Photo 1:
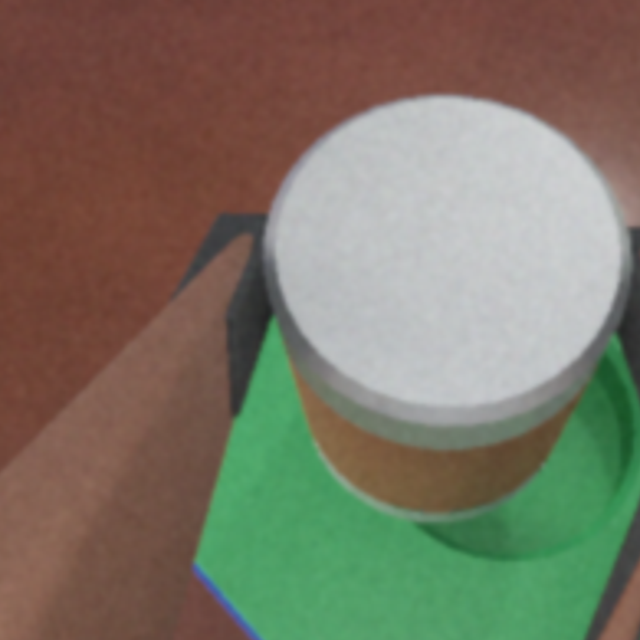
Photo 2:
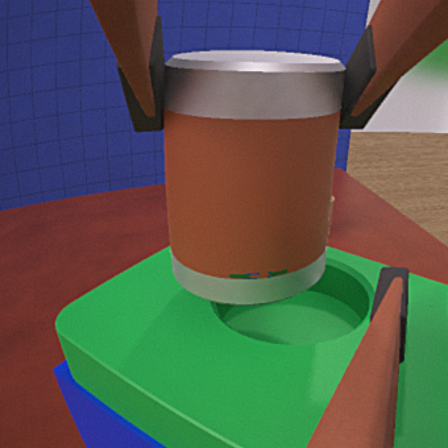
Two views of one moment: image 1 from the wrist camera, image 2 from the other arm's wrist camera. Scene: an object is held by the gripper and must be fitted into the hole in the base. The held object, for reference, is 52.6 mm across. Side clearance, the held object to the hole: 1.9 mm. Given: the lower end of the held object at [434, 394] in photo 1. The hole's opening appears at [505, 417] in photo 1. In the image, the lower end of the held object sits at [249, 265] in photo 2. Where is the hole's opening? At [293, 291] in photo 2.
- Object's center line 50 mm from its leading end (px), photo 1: [443, 295]
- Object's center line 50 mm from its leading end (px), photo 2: [251, 118]
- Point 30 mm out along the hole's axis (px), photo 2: [296, 214]
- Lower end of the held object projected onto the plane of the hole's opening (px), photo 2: [249, 294]
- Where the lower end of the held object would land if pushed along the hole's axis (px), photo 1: [433, 411]
